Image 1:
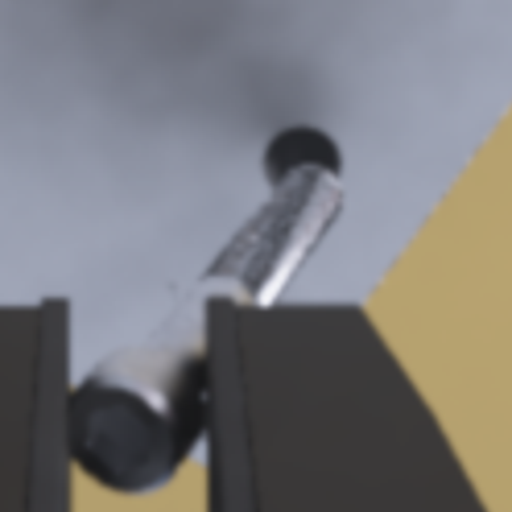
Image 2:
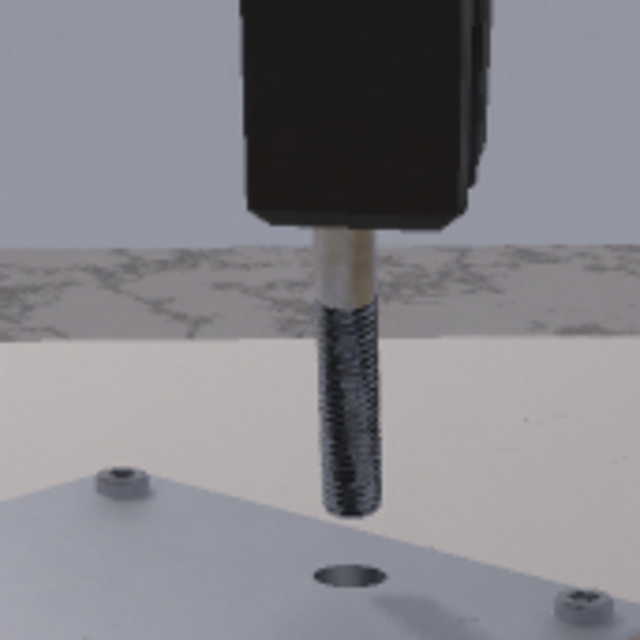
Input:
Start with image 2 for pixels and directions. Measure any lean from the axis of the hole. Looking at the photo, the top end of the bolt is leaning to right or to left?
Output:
left
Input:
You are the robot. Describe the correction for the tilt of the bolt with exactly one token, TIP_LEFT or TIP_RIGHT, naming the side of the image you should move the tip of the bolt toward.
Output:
TIP_LEFT
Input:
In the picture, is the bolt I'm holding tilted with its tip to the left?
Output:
No
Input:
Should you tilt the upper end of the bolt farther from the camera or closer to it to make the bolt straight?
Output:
farther
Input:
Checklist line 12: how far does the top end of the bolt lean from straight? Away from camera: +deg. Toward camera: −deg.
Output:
-21°
